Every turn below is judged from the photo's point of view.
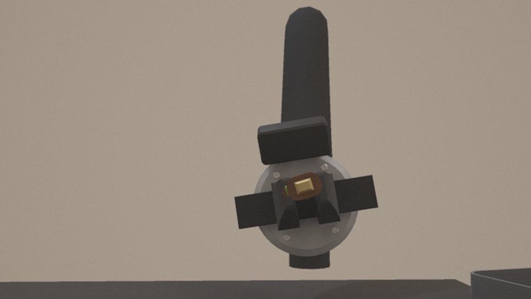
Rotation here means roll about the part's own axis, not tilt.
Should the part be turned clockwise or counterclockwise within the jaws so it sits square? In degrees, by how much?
Clockwise, 7 degrees
